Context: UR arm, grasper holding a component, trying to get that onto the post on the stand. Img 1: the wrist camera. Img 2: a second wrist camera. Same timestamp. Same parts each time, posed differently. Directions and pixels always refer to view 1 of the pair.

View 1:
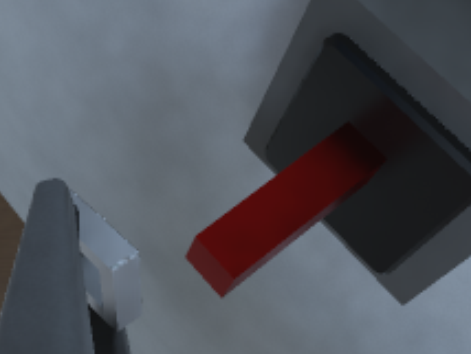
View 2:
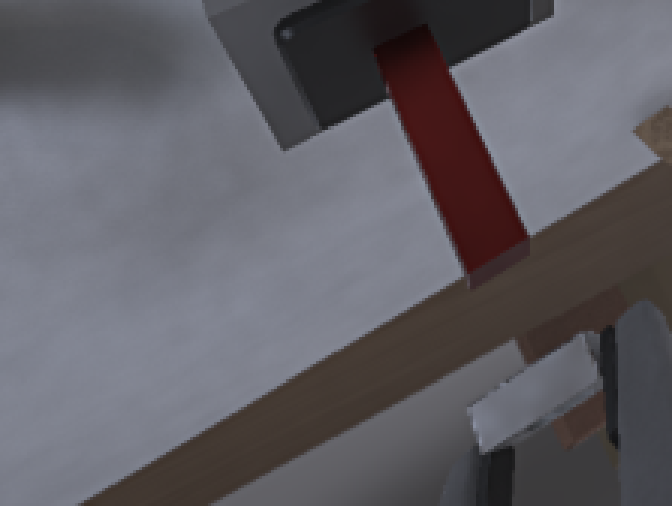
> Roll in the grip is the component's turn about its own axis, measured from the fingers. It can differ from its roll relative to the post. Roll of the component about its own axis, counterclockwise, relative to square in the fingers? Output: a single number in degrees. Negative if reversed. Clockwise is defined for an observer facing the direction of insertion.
-12
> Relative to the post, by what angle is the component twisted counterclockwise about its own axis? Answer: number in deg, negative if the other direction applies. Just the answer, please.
+17
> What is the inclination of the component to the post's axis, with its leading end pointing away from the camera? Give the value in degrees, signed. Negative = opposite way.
+3
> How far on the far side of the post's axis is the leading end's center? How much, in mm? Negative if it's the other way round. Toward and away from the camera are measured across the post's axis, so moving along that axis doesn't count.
+3
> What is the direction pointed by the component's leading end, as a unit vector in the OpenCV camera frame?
[0.79, -0.52, 0.33]

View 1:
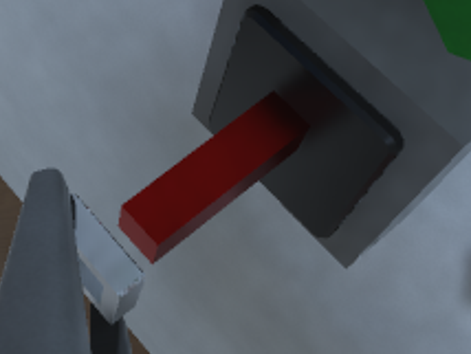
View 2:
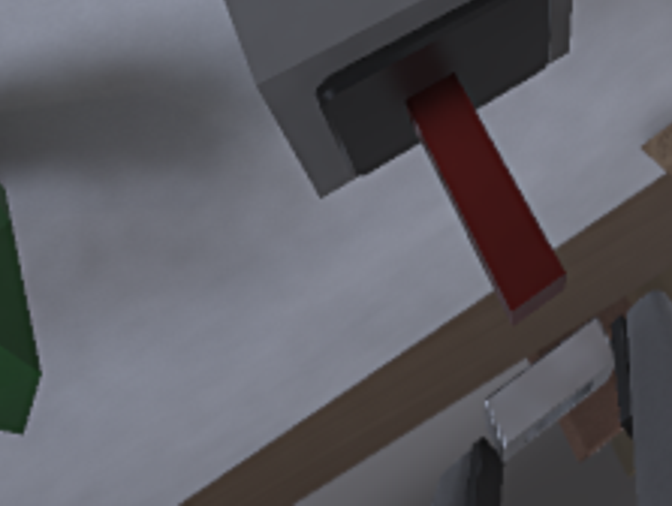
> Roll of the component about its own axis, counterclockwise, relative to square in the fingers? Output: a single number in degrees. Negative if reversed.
-31
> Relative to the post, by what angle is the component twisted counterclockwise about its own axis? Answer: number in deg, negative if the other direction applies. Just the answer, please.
-2
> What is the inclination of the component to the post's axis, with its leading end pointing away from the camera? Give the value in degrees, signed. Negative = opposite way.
0
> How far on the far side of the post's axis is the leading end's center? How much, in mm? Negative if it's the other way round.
-4
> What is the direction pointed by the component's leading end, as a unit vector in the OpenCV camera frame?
[0.78, -0.58, 0.25]

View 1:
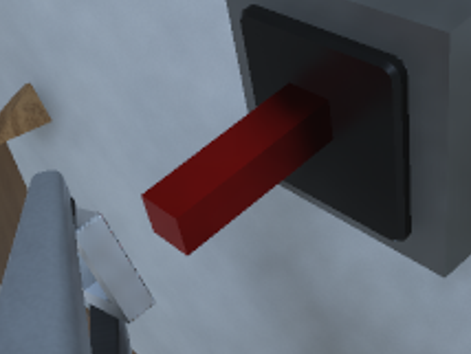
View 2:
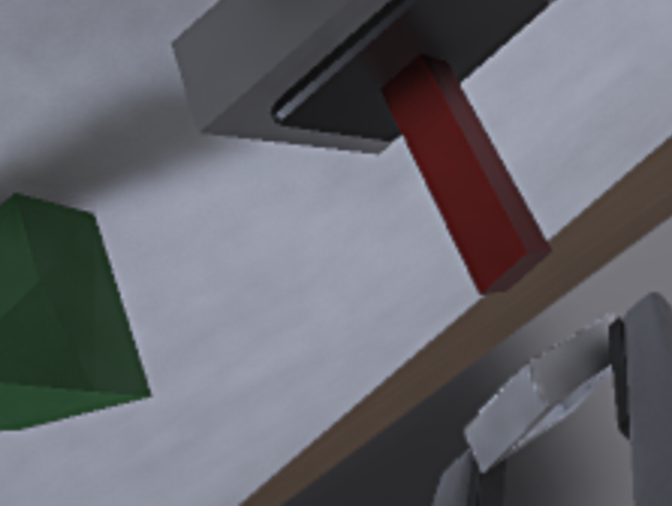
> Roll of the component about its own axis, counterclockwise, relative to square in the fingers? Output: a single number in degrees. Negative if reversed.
+26
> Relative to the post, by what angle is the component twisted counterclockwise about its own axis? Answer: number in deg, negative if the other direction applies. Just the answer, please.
+26
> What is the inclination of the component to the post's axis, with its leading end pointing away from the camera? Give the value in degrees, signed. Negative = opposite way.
0
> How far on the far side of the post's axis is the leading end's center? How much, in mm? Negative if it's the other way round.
-3
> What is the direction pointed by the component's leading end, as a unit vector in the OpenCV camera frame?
[0.77, -0.58, 0.25]

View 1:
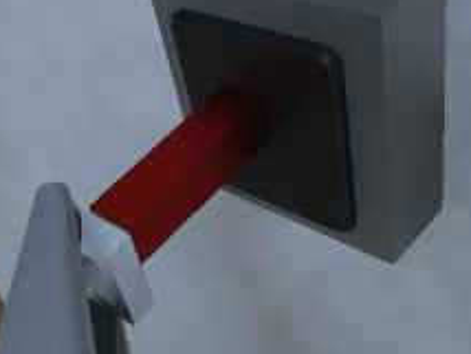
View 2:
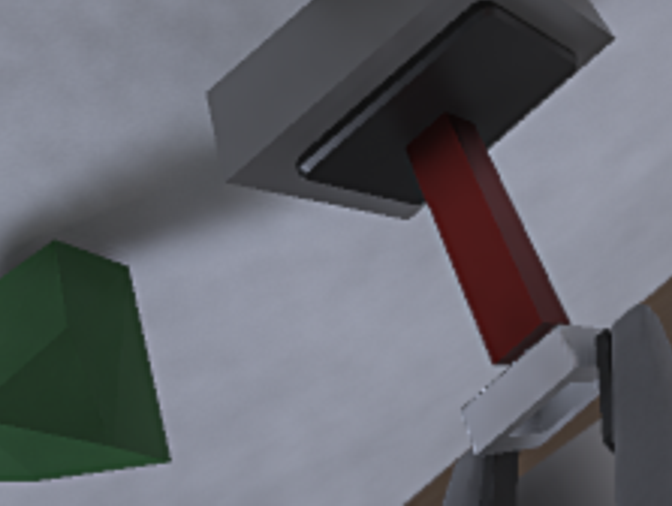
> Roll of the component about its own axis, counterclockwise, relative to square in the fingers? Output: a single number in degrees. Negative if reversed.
0
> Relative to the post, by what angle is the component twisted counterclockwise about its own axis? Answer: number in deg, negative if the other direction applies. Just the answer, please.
0
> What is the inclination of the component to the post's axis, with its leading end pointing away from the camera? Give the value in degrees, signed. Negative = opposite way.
0
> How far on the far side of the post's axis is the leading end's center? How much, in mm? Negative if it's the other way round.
-1
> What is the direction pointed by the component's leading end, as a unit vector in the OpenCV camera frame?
[0.69, -0.64, 0.34]

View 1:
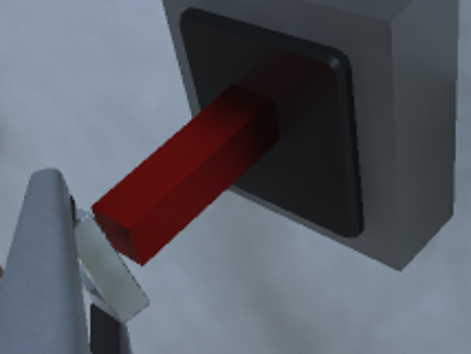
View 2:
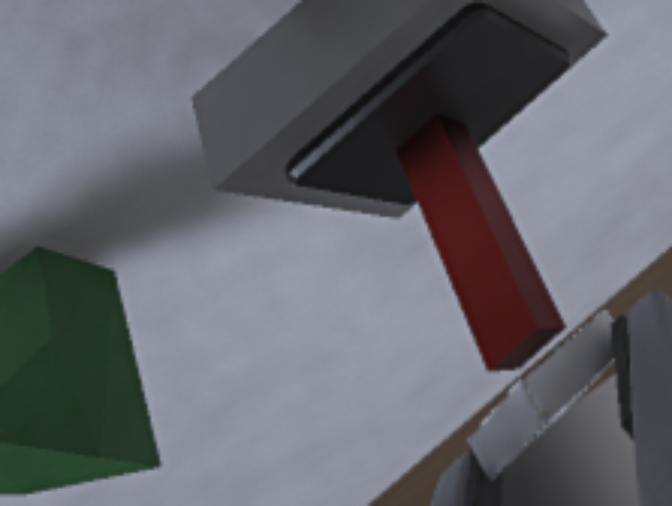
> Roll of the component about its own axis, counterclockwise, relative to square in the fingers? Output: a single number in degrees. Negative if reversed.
+31
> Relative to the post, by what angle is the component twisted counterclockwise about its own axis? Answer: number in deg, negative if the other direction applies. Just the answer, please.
+32
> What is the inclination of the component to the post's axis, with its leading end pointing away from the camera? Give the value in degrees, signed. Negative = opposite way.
-9
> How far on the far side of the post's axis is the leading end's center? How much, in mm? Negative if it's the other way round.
0
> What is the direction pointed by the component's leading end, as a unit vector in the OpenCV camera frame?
[0.80, -0.58, 0.15]

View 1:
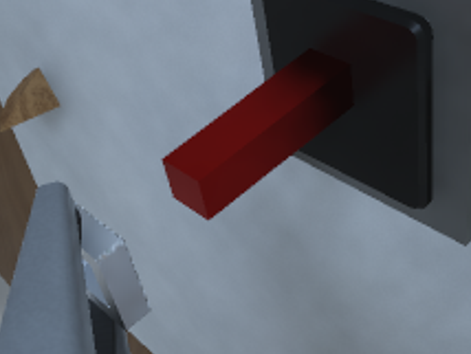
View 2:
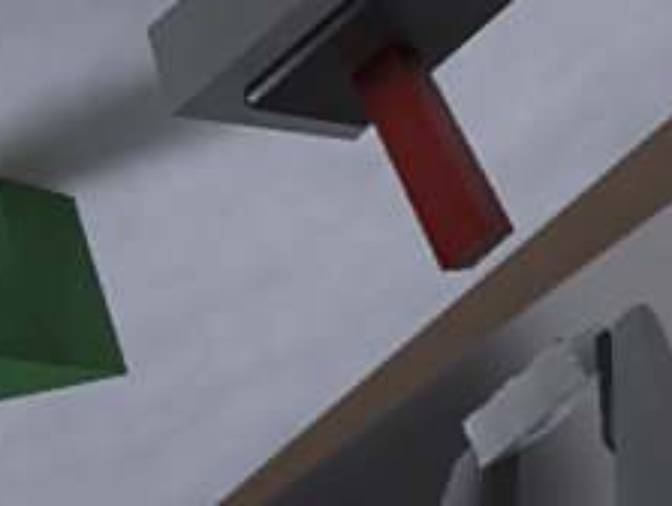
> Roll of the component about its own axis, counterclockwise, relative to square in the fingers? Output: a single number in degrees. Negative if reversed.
0
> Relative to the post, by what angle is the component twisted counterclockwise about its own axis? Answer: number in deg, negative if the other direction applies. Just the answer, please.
0
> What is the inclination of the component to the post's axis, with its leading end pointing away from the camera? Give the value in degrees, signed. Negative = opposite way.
0
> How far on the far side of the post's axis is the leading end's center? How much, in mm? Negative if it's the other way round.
0
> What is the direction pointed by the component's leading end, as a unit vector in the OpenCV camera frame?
[0.77, -0.58, 0.25]
